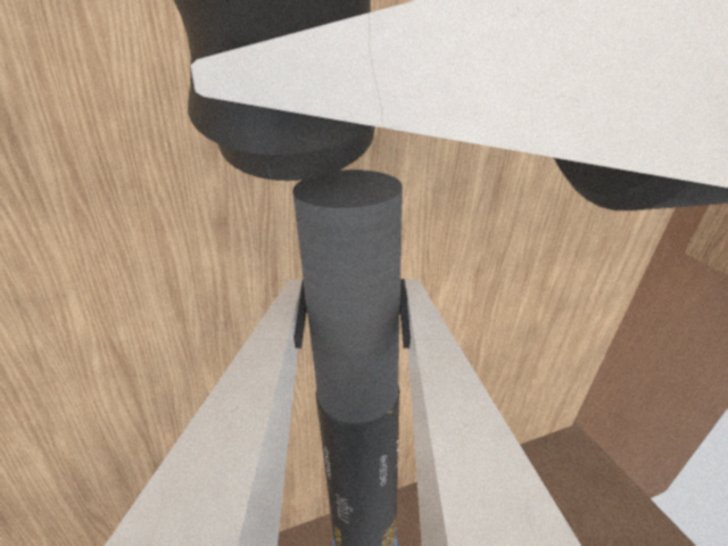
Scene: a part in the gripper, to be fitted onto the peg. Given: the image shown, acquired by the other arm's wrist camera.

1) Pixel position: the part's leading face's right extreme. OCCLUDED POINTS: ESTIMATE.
(374, 125)
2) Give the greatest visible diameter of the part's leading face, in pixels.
157 px
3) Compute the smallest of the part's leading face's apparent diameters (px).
89 px
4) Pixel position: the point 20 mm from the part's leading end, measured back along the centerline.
(281, 29)
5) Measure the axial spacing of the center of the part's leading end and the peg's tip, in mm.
9.8 mm
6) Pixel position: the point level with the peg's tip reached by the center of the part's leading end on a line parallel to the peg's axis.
(302, 177)
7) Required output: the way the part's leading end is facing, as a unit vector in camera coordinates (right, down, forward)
[0.01, 0.62, 0.78]
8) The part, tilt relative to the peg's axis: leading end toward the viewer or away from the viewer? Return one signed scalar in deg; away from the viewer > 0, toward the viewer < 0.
20
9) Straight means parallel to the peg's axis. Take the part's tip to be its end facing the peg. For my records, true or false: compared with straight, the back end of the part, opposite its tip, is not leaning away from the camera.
True
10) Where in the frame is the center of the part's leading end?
(297, 131)
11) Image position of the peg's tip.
(347, 186)
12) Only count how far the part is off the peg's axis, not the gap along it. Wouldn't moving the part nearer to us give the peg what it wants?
Yes
